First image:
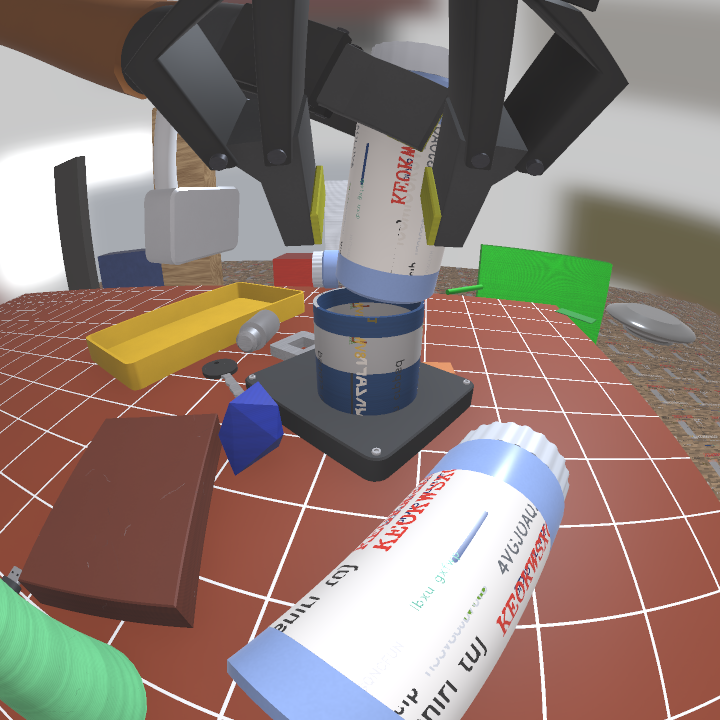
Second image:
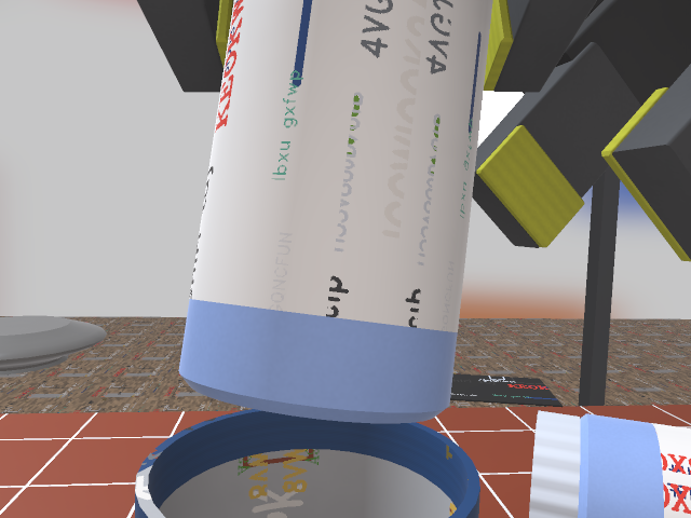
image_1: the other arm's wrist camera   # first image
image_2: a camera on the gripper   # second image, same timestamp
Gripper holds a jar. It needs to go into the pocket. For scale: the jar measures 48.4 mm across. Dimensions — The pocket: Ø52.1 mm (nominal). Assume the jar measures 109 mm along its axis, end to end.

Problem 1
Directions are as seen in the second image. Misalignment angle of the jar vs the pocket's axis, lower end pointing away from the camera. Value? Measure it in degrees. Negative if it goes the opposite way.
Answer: -10
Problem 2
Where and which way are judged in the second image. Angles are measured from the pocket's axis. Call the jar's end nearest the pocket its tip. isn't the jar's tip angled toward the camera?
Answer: yes
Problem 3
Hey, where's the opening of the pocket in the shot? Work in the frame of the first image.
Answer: (368,299)
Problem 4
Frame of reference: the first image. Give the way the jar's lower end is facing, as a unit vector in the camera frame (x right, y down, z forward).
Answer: [-0.15, 0.82, 0.56]
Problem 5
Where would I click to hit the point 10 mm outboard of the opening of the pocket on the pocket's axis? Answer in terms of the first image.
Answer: (369,280)
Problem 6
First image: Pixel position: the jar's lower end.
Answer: (384,283)
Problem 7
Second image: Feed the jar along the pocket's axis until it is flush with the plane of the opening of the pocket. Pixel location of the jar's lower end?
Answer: (313,442)
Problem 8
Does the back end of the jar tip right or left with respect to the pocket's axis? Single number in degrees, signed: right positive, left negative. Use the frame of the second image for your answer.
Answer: +6
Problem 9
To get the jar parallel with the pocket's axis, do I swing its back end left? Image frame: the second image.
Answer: yes
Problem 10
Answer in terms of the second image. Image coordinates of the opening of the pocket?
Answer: (310,461)
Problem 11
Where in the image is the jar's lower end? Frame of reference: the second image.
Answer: (314,394)
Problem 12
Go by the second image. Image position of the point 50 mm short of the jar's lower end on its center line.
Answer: (347,130)
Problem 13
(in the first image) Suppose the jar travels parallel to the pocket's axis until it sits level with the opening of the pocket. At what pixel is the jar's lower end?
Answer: (384,300)
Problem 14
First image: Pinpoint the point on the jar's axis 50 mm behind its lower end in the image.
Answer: (403,182)
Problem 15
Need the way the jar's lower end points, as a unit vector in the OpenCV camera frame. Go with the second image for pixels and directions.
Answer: [-0.12, 0.99, -0.09]
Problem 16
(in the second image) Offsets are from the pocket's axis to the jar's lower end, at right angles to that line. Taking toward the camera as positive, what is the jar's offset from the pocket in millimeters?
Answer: -8 mm
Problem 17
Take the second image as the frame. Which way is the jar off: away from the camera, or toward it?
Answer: away
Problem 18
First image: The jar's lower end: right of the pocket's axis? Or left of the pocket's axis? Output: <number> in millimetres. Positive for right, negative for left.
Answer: +8
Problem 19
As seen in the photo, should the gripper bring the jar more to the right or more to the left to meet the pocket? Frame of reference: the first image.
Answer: It should bring it more to the left.
